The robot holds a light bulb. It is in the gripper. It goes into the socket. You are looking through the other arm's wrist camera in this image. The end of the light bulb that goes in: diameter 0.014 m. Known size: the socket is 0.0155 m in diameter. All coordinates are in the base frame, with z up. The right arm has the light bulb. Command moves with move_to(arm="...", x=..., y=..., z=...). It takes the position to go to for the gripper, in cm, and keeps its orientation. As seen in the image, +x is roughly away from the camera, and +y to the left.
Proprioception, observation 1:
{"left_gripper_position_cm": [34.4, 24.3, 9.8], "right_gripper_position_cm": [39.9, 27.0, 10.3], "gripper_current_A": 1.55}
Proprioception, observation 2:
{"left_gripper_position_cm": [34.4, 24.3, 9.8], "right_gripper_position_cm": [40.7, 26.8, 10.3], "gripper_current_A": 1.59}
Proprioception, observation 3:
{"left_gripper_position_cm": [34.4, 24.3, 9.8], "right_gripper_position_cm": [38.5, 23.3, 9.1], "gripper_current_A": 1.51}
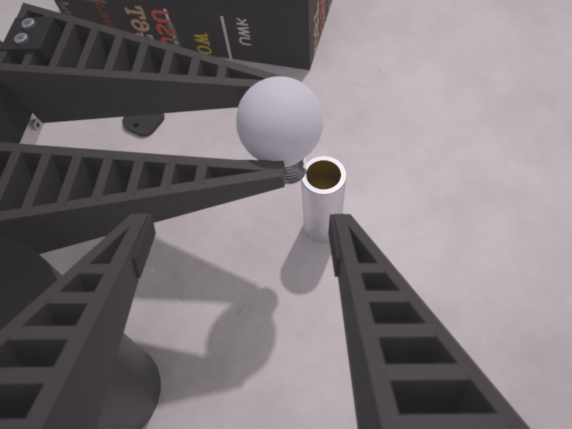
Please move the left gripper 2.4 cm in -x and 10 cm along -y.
move_to(arm="left", x=32.0, y=14.3, z=9.8)
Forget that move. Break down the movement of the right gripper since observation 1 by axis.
[-1.4, -3.7, -1.2]
